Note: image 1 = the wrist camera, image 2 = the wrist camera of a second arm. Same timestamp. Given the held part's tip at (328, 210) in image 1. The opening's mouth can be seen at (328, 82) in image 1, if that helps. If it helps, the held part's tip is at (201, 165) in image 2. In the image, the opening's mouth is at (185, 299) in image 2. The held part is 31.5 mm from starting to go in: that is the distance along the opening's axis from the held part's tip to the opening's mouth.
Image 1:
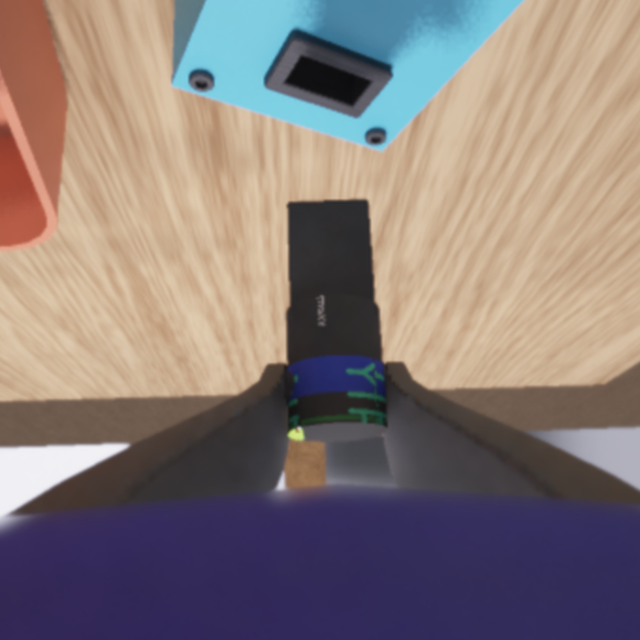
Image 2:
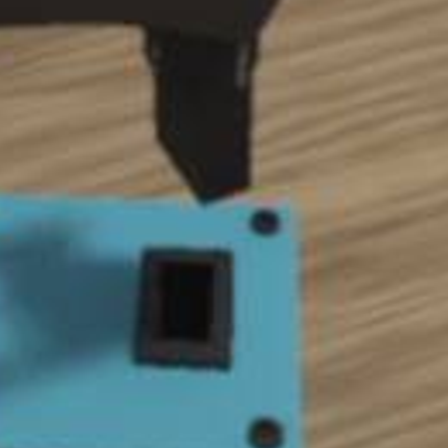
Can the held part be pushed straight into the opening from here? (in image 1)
No. Roll the held part 28° clockwise, as seen from its rear end. Move the held part 1.5 mm right and 2.8 mm toward the camera. Then slide it straight in.
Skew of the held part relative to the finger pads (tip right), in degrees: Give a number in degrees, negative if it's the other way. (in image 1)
-2
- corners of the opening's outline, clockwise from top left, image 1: (301, 55), (372, 81), (352, 106), (284, 83)
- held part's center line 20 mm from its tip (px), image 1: (331, 293)
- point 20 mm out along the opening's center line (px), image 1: (332, 157)
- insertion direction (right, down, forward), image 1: [-0.05, -0.95, 0.29]
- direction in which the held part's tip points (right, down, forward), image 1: [-0.05, -0.95, 0.29]
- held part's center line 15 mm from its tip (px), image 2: (201, 95)
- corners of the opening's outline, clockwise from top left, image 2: (161, 260), (213, 262), (210, 341), (155, 339)
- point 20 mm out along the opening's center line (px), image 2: (183, 216)
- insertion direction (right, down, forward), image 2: [0.06, 0.85, 0.53]
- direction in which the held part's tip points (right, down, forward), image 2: [0.06, 0.85, 0.53]
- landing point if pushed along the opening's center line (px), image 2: (203, 300)
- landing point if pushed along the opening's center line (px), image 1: (322, 91)
